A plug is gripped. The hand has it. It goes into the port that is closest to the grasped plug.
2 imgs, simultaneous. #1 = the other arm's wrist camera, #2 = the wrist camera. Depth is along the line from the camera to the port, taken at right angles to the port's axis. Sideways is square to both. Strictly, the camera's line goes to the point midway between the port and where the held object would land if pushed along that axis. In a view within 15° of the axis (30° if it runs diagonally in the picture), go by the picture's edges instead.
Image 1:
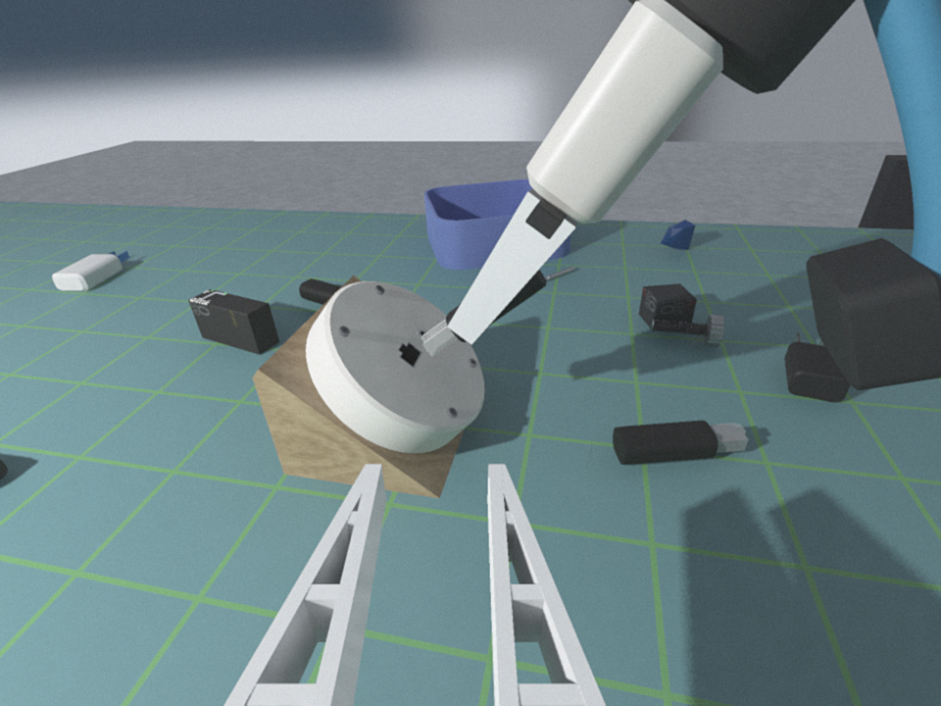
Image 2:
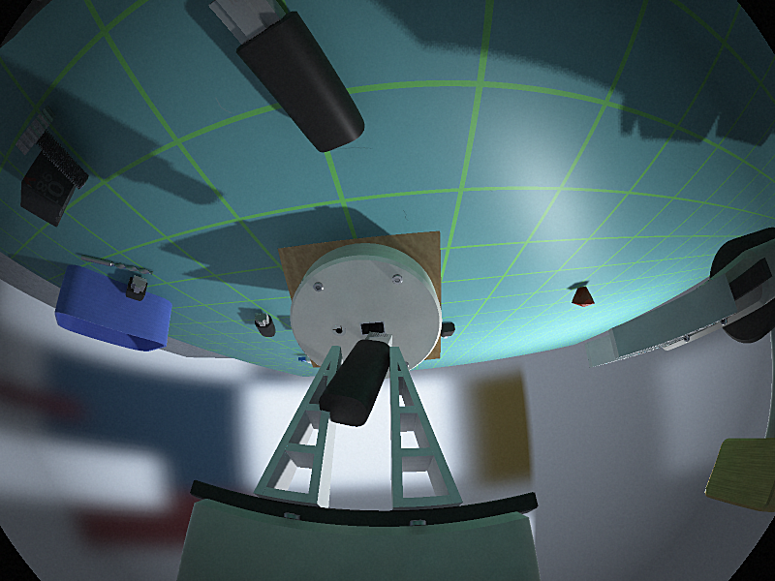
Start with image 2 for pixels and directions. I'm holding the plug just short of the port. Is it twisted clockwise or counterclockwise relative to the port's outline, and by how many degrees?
Clockwise, 5.8 degrees.

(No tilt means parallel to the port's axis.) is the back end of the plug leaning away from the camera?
no

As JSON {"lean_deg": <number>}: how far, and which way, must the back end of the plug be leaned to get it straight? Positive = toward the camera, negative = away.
{"lean_deg": -11.4}

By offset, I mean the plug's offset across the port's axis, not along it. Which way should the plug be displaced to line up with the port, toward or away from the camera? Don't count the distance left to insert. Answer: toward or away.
away

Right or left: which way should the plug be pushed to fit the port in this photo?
It should be pushed to the left.

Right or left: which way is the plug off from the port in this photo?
It's off to the right.

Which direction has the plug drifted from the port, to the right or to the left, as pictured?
It has drifted to the right.

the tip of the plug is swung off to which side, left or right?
right

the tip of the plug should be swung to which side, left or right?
left

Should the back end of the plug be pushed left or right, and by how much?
Right, 13.4°
